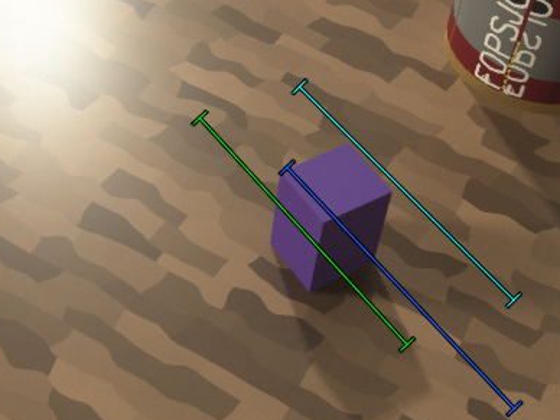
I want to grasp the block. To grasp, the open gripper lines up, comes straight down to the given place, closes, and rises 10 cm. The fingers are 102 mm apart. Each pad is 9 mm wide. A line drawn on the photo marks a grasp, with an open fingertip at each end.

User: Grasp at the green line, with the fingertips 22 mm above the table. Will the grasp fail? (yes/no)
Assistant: no
